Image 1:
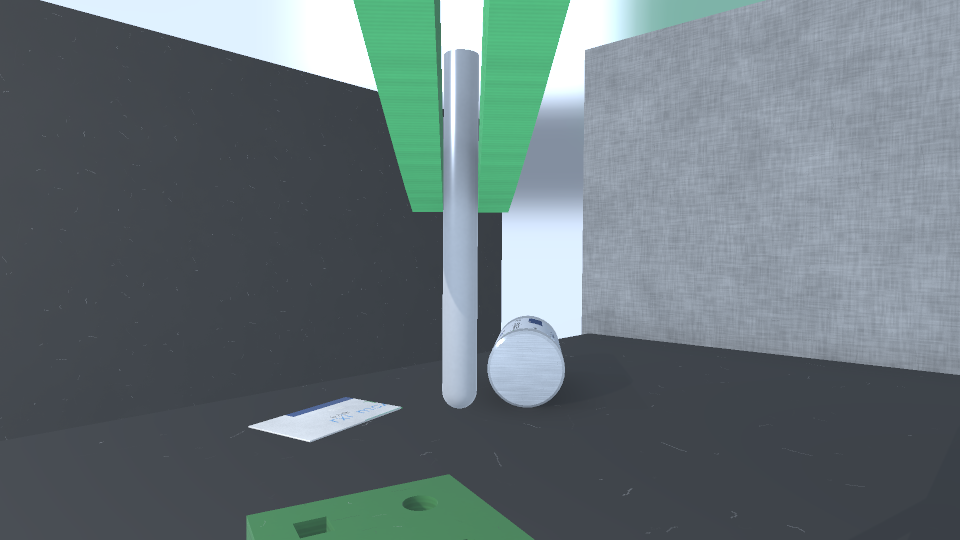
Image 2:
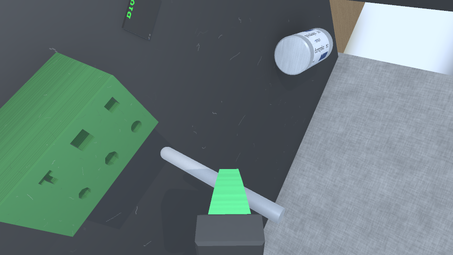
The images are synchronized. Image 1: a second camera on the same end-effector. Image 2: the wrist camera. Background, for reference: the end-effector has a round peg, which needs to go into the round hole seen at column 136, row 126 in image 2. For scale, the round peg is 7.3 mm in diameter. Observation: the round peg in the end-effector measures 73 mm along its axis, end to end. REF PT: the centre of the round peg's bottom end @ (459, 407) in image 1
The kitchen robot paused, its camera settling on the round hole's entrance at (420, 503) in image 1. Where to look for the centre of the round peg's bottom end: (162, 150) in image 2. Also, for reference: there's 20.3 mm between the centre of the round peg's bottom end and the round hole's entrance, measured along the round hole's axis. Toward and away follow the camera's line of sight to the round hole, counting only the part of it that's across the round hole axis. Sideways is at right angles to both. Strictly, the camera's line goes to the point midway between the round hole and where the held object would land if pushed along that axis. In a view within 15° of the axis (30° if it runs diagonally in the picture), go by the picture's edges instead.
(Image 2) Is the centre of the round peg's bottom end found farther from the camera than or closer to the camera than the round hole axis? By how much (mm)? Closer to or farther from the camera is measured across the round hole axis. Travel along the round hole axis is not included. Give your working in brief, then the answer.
Image 2: tip at (162, 150), round hole at (136, 126)
Image 1: tip at (459, 407), round hole at (420, 503)
Let g be the gap along the axis, d the offset away from image 2's camera, and s the offset downward in image 2
s ≈ 4.9 mm
In image 2 it looks 18.7 mm out along the axis: 0.7 g + 0.72 d - 0.02 s = 18.7
In image 1 it looks 8.1 mm across the axis (right is positive): 0.85 d + 0.53 s = 8.1
Solving: g = 20.2 mm, d = 6.5 mm
So: Farther, 6.5 mm

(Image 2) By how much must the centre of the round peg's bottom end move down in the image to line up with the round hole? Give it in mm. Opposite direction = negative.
-4.9

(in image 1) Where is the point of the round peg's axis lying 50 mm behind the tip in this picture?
(460, 168)

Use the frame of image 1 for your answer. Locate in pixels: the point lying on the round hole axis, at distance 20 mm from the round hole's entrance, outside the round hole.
(420, 408)

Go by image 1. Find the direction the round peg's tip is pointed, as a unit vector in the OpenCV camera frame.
[-0.01, 1.00, 0.02]

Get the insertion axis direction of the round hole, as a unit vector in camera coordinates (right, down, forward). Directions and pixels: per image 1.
[-0.01, 1.00, 0.03]

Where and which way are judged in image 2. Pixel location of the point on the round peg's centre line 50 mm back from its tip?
(236, 191)

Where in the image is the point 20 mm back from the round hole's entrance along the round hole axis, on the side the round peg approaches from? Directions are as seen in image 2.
(160, 139)

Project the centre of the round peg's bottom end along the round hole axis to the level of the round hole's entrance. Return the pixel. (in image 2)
(139, 137)

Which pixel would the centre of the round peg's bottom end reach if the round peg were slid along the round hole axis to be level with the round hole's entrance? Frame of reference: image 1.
(458, 502)
